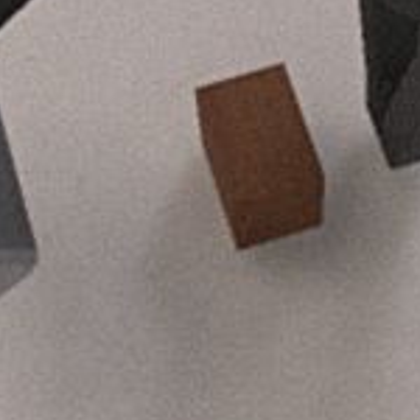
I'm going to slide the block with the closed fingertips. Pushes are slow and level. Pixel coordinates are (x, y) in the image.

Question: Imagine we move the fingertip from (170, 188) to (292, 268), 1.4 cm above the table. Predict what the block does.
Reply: It slides, and turns counterclockwise by about 30° (seen from above).
